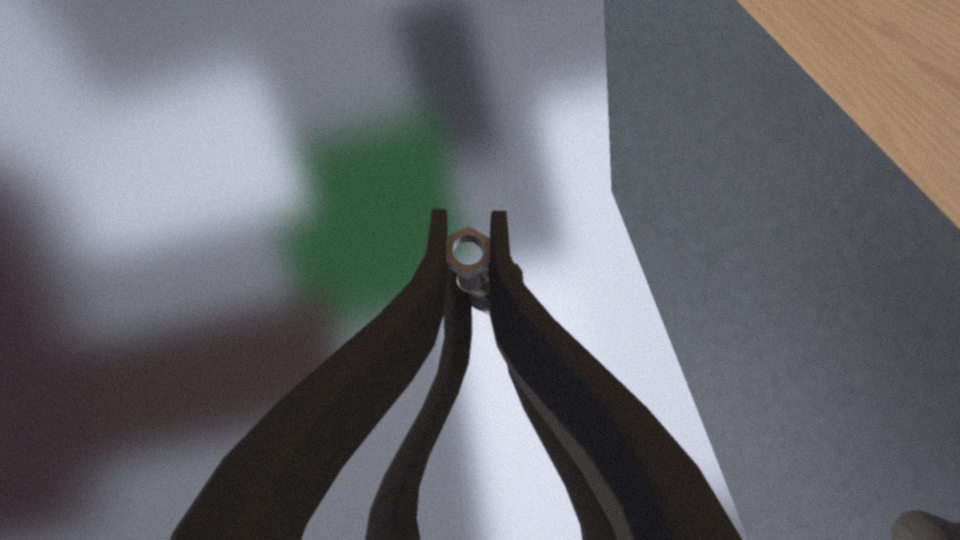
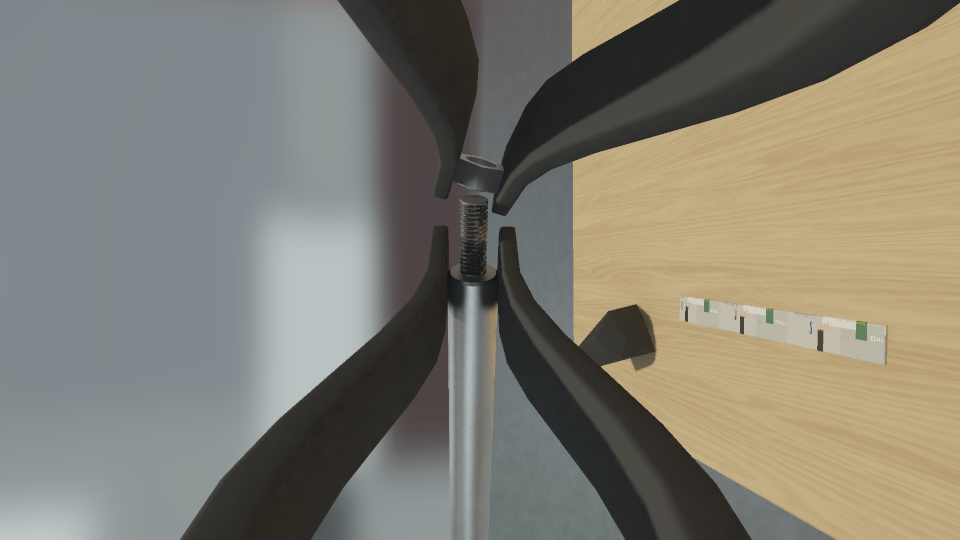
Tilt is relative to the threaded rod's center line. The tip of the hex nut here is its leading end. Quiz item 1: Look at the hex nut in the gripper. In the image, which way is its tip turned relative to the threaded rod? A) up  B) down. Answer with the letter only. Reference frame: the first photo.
B
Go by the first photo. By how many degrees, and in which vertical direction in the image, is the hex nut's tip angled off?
4° down
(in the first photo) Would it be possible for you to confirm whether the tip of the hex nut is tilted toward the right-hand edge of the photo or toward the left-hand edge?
It is tilted toward the left-hand edge.
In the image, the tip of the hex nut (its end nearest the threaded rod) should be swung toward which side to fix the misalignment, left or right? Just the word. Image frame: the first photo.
right
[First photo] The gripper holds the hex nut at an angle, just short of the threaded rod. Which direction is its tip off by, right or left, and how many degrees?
Left, 15 degrees
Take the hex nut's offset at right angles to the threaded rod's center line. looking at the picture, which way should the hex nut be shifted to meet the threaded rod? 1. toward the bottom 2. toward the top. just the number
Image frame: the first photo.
1
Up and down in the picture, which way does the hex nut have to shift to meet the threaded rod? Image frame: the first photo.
Down
